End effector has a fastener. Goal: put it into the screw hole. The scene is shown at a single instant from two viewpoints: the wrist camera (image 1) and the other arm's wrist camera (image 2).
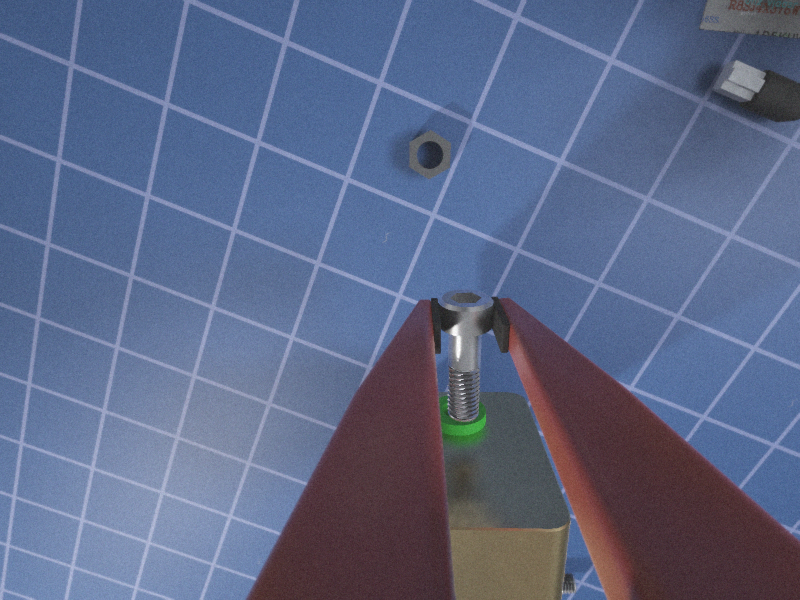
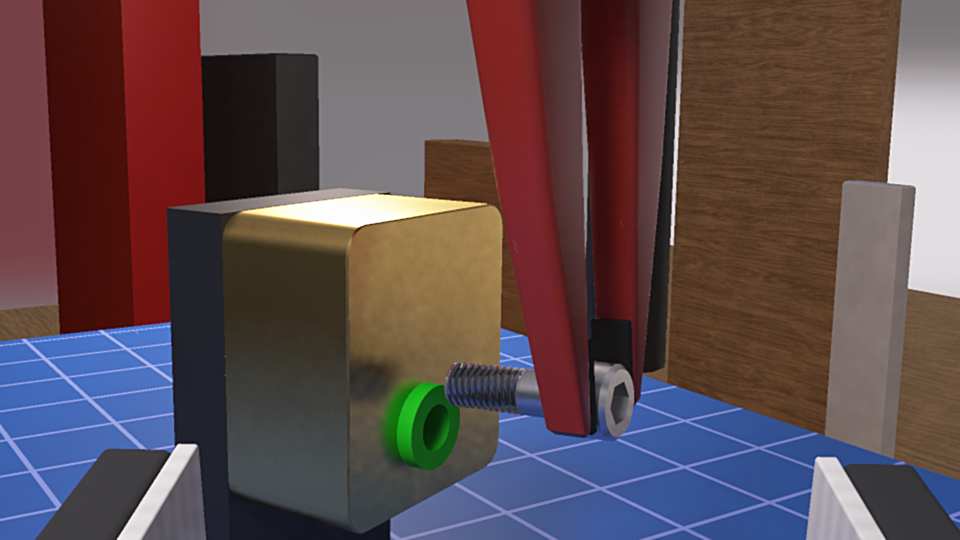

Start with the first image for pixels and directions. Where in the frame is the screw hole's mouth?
(457, 409)

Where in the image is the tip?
(463, 413)

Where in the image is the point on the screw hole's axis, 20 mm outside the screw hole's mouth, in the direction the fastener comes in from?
(458, 365)

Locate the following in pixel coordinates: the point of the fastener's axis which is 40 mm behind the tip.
(465, 316)

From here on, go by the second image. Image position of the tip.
(456, 383)

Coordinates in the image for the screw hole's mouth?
(436, 427)

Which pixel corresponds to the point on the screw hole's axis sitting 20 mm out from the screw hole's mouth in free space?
(500, 441)

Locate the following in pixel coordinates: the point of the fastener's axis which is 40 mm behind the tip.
(593, 399)

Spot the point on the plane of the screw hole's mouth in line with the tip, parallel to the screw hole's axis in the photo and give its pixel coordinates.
(434, 379)

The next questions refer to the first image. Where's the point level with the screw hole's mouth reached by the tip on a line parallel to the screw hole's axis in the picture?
(462, 428)

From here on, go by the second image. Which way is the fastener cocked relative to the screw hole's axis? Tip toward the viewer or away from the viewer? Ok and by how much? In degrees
away, 1°

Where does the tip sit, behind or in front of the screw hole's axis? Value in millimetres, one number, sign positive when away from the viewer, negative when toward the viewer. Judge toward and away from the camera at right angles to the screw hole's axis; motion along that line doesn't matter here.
-5.8

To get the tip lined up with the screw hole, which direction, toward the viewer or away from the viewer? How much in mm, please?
away, 5.8 mm

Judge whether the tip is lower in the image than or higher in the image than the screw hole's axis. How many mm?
higher, 12.3 mm

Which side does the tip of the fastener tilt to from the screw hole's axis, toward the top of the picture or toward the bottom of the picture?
down

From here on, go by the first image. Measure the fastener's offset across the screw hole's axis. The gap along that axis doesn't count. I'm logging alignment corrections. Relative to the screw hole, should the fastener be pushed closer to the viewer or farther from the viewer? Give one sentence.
It should be pushed farther from the viewer.

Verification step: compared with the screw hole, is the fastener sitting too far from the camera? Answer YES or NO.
NO
